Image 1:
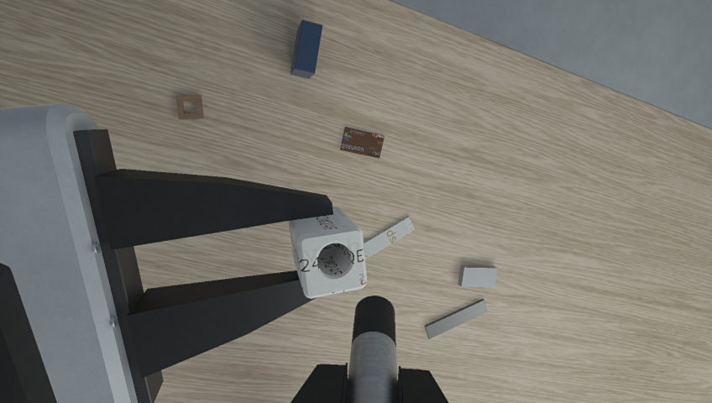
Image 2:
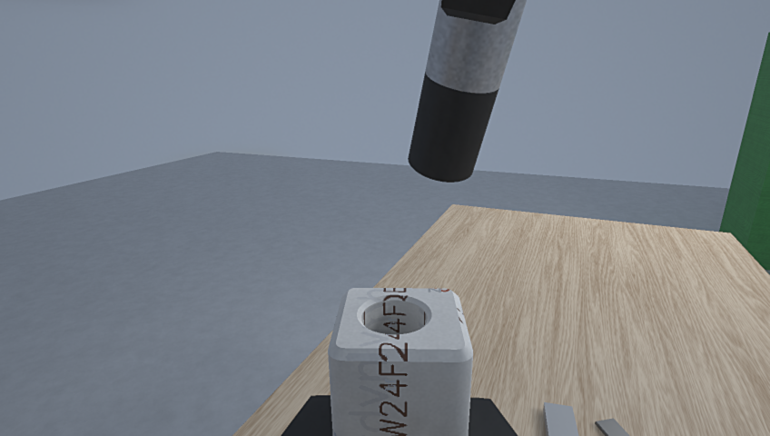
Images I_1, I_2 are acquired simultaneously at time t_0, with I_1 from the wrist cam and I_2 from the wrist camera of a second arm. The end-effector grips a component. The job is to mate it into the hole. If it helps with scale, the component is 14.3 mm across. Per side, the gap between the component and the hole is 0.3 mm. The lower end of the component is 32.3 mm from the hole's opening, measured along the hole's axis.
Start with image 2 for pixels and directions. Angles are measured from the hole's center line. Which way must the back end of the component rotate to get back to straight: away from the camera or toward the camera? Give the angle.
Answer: Away from the camera, 18.7°
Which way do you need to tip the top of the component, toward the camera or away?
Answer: away
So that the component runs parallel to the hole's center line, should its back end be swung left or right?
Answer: Left
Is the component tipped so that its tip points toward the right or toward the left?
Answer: Its tip points toward the left.
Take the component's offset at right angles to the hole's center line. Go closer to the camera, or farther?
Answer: Closer.
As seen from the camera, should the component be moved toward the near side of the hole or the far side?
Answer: near
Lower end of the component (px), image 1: (374, 311)
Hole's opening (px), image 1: (335, 260)
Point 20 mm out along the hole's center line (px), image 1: (345, 277)
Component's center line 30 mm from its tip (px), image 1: (372, 376)
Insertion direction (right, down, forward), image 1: [-0.25, -0.18, 0.95]
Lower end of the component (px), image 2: (440, 165)
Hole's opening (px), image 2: (394, 313)
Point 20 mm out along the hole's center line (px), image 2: (394, 229)
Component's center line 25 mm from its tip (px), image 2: (470, 46)
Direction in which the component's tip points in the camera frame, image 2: [-0.14, 0.78, 0.61]
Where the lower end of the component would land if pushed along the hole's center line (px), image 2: (435, 297)
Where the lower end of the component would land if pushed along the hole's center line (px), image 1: (353, 278)
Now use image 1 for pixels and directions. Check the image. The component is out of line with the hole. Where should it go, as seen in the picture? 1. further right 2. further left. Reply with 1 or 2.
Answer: 2
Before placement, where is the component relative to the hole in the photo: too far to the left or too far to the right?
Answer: It's too far to the right.
